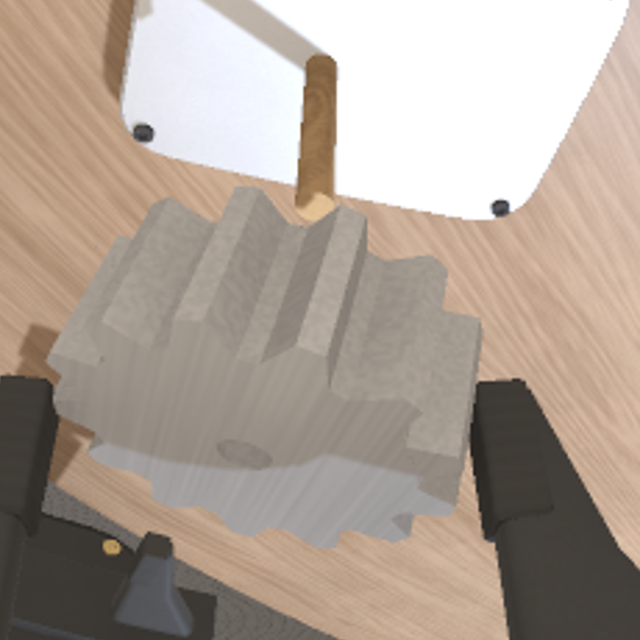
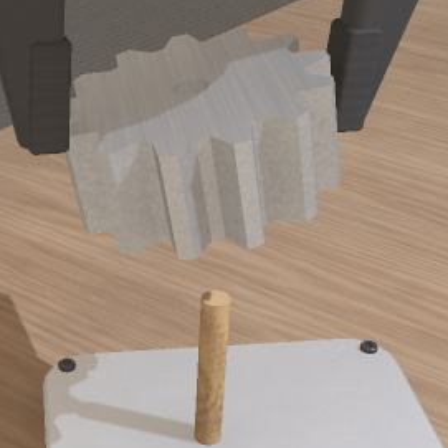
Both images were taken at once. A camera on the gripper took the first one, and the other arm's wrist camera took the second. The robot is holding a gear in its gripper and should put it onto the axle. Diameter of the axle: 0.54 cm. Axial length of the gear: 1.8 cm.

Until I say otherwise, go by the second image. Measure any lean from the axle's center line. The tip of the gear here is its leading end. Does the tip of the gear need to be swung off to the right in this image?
No.

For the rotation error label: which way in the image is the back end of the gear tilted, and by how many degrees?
Left, 11°

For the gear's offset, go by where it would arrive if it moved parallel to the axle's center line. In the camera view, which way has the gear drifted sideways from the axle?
To the left

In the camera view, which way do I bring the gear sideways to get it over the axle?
To the right

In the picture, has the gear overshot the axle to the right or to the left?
It has overshot to the left.

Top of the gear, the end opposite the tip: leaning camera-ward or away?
Camera-ward

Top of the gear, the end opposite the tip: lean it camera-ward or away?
Away

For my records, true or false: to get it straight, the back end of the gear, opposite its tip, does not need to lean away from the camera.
False
